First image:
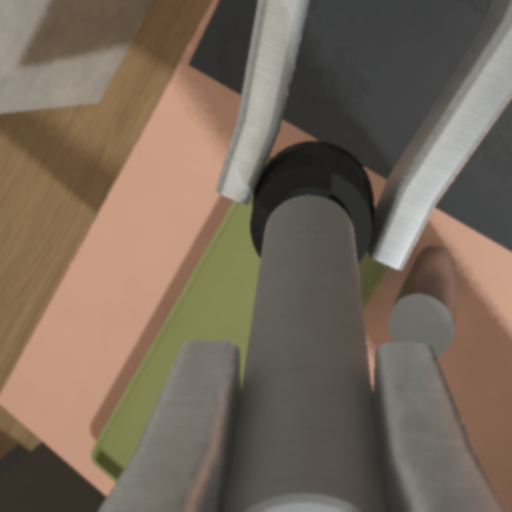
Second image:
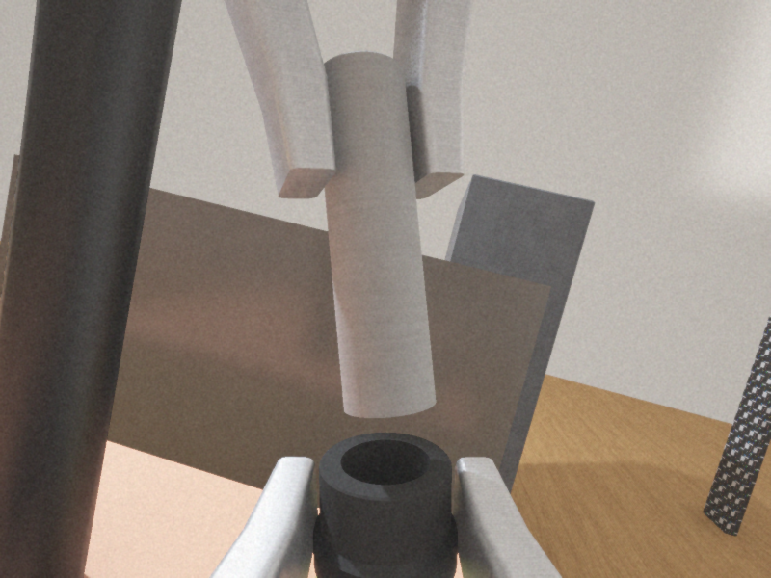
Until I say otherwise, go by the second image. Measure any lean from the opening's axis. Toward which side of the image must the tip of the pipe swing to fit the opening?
Left

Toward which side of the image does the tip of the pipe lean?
Right

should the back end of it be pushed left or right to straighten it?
right

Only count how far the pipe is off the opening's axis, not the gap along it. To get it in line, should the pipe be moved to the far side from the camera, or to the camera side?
To the far side from the camera, 3.2 mm.

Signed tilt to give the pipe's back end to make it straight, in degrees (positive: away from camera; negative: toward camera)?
-7.1°

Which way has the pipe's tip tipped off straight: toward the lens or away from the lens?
Toward the lens, by 7.1°.

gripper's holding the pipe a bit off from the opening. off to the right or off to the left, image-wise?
to the right
